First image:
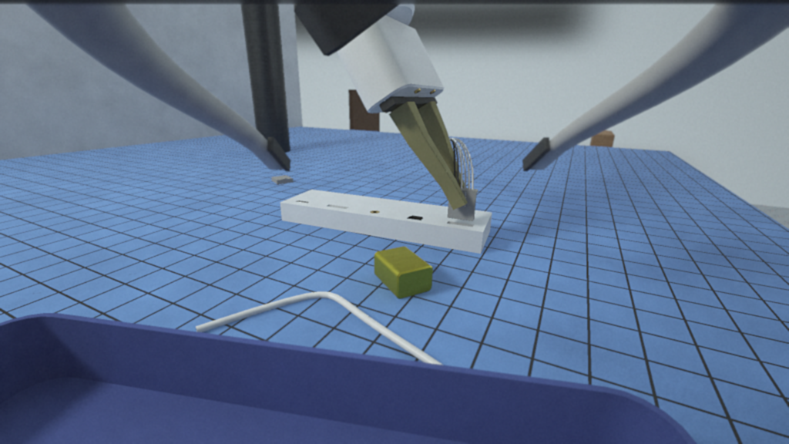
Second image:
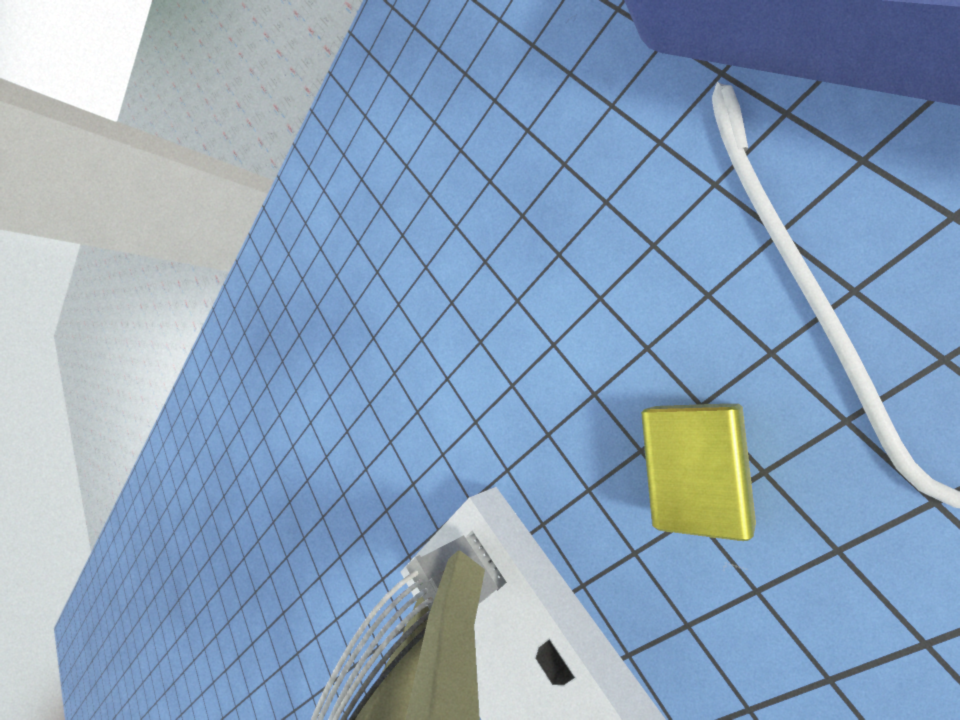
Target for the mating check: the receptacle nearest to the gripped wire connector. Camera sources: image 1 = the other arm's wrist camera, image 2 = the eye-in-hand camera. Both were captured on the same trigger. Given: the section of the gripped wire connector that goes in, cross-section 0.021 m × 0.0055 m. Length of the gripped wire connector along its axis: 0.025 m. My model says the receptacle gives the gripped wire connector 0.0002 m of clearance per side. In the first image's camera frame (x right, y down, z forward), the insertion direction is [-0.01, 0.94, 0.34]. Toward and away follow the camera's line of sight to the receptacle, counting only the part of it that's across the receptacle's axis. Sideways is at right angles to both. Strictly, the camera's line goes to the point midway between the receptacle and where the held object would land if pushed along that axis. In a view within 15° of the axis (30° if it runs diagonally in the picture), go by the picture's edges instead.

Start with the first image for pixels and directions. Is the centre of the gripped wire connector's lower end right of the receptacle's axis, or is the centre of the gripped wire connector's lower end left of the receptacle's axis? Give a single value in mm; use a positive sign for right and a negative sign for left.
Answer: 0.0

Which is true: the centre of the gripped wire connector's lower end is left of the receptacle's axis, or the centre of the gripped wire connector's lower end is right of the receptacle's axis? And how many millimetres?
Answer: 0.0 mm

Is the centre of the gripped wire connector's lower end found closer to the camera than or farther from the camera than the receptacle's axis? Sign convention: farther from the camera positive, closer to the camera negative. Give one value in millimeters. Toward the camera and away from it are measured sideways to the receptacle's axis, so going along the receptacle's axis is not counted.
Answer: 0.0

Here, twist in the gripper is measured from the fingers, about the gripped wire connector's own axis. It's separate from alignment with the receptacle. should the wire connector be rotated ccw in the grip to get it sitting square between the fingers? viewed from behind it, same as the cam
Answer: no

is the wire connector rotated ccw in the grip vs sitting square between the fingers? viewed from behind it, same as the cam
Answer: yes
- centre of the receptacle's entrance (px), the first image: (460, 224)
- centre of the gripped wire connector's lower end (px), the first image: (460, 218)
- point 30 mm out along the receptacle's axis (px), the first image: (463, 188)
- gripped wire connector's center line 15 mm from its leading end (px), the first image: (462, 200)
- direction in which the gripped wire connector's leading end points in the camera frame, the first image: [-0.01, 0.94, 0.34]
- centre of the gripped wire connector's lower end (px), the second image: (476, 564)
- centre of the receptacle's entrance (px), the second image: (484, 559)
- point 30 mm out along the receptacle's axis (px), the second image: (428, 595)
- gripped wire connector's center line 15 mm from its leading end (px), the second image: (449, 581)
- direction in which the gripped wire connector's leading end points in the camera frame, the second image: [0.58, 0.03, 0.82]
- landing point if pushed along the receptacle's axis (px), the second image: (484, 559)
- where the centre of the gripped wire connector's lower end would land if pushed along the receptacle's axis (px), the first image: (460, 224)
